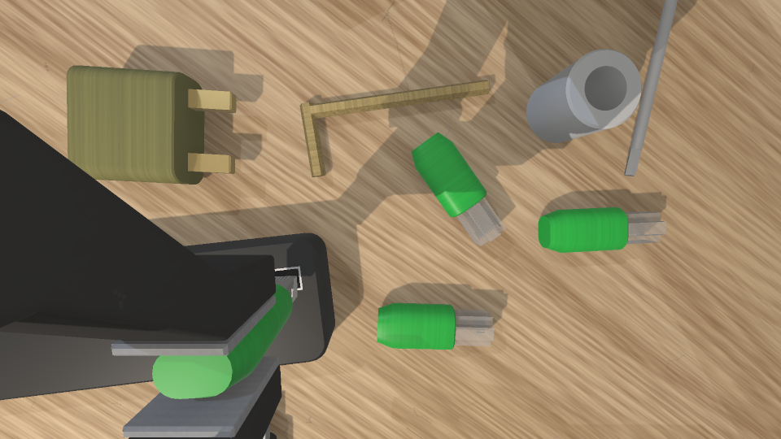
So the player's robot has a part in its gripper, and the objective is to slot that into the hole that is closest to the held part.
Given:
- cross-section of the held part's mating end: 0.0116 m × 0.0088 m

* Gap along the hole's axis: 7.6 mm
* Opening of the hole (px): x=281, y=280
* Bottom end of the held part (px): x=278, y=286
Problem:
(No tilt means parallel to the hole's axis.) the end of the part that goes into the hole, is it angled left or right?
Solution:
left
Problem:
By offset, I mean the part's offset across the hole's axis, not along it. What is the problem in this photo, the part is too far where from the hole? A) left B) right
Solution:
B
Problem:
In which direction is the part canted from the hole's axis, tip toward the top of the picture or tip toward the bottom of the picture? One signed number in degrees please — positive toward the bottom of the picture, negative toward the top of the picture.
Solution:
0
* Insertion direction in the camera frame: [-0.04, -0.06, 1.00]
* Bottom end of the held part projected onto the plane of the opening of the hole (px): x=286, y=279
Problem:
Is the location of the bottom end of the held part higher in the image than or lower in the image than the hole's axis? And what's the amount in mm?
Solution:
0.3 mm higher
